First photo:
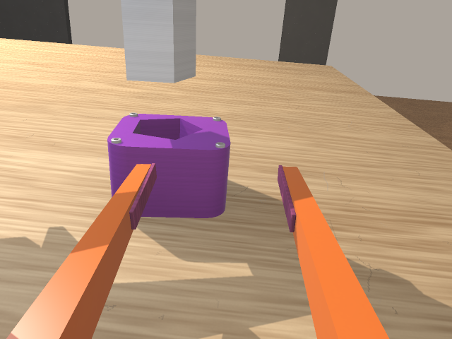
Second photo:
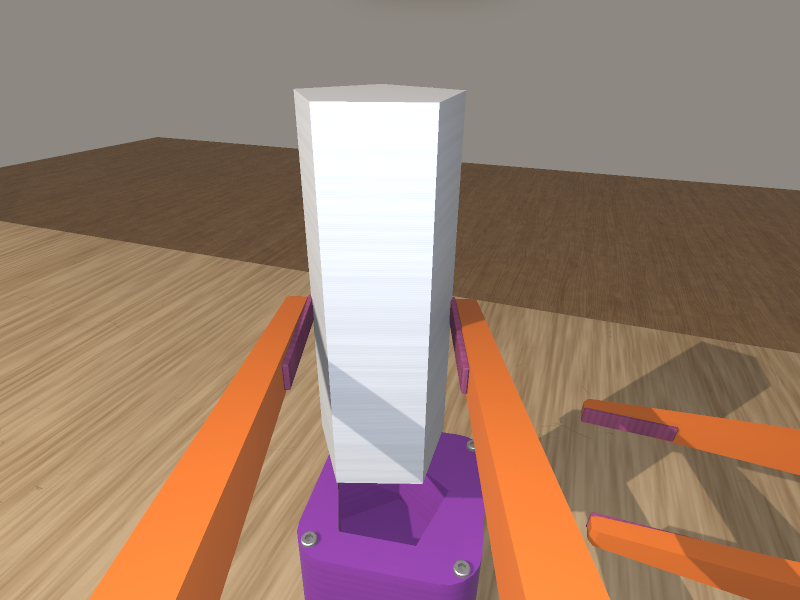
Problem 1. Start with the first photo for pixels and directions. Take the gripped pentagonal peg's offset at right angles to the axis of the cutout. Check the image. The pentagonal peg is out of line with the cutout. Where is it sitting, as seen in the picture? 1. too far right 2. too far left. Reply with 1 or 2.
2
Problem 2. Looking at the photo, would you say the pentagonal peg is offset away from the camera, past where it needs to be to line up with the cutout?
Yes
